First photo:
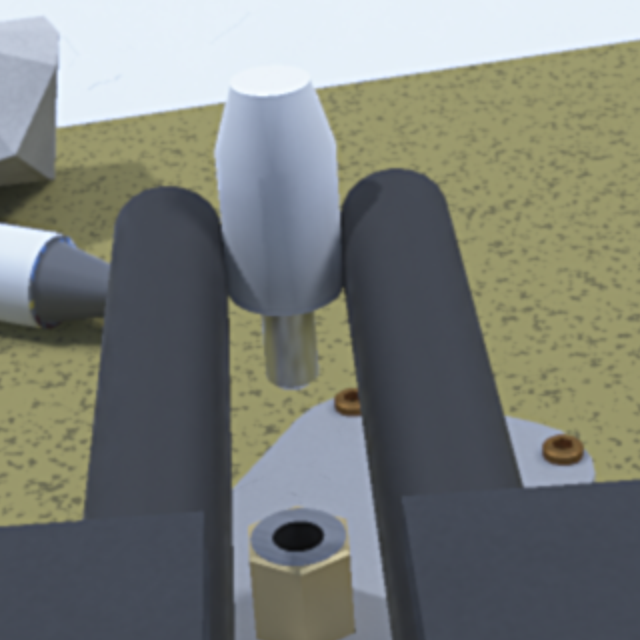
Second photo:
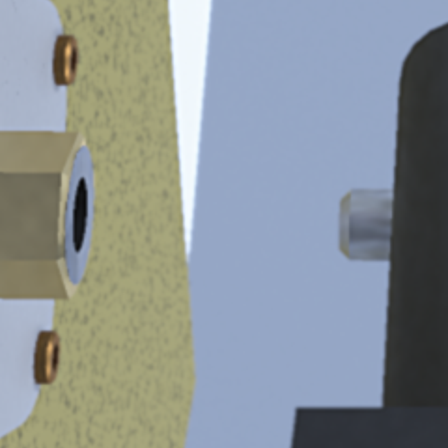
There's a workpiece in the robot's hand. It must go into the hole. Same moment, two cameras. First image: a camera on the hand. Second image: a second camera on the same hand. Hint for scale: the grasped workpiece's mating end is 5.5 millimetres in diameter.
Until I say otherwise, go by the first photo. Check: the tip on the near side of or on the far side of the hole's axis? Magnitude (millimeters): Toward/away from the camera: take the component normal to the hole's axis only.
0.1 mm to the far side
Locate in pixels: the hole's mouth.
[298, 536]
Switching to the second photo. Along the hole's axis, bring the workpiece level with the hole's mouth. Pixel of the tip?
[80, 222]
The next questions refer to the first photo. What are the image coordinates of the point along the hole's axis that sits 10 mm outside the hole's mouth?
[292, 460]
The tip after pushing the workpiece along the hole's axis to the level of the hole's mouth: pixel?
[305, 535]
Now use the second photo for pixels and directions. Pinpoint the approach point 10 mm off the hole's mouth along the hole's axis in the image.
[212, 216]
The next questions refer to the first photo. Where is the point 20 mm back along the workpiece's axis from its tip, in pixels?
[279, 207]
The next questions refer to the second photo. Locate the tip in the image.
[339, 224]
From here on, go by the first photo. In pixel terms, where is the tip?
[293, 380]
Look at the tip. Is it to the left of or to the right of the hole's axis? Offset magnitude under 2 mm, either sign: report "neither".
neither
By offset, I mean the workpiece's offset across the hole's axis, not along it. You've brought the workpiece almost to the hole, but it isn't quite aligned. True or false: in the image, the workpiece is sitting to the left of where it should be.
False
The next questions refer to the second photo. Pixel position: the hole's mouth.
[79, 214]
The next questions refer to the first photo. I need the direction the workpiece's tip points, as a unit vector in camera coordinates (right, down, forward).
[0.08, 0.89, 0.45]
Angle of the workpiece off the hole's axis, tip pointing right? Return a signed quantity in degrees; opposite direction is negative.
0
